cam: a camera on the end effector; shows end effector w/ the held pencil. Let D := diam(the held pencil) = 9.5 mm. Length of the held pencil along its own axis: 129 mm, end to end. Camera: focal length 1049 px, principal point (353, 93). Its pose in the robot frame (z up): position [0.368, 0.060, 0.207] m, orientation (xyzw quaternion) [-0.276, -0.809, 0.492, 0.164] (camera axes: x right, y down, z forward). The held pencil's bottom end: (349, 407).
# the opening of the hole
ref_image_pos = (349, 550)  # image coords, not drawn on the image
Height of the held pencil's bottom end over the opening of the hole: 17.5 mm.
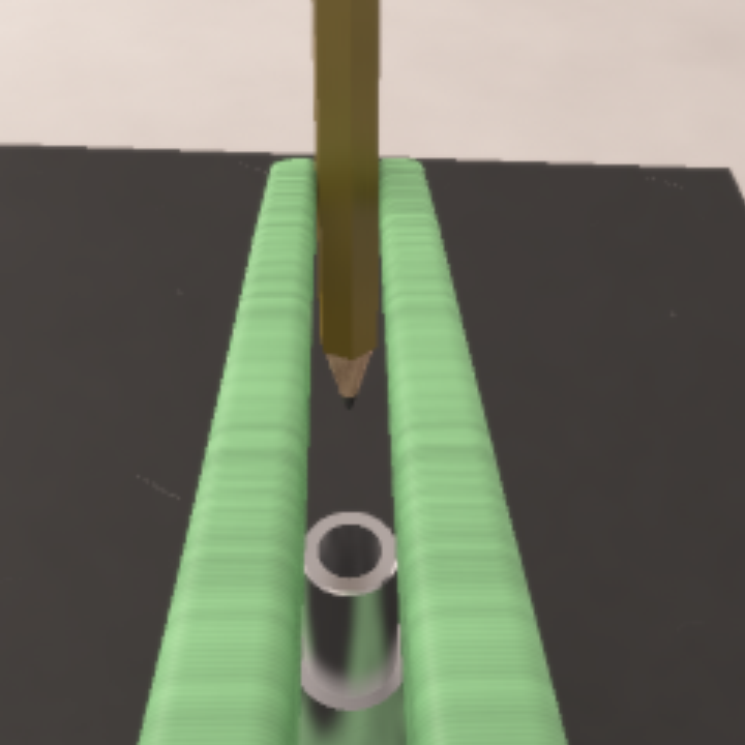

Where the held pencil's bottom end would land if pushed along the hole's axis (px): (349, 486)

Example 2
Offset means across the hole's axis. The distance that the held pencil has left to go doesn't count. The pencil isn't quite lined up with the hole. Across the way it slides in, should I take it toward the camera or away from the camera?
toward
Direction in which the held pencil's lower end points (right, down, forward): [0.01, 0.89, 0.46]

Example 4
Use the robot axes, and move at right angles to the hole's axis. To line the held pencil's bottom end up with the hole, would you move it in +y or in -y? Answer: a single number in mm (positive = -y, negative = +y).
-10
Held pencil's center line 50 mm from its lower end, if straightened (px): (346, 132)

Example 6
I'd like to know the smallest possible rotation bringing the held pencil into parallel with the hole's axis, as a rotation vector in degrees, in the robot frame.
[0, 0, 0]

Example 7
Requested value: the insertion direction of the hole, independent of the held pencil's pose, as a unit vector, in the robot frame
[0.00, 0.00, -1.00]
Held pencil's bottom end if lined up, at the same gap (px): (348, 468)
